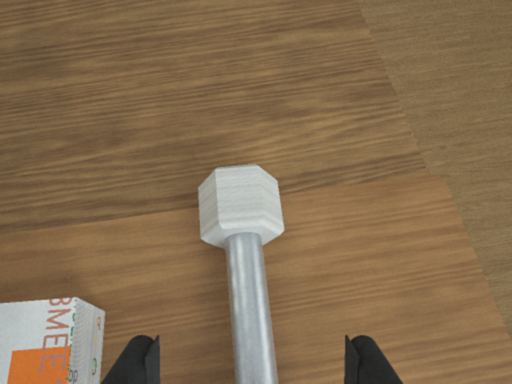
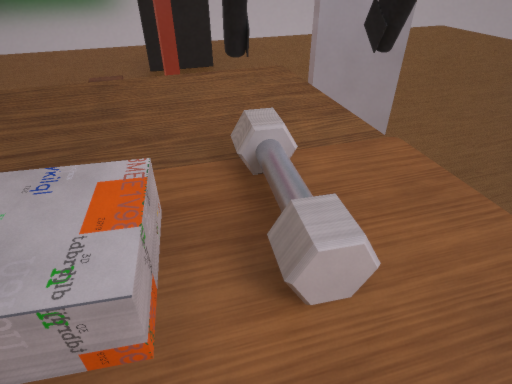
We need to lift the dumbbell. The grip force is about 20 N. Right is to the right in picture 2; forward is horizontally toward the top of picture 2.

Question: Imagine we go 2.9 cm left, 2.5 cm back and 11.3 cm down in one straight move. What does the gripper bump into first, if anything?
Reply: The dumbbell
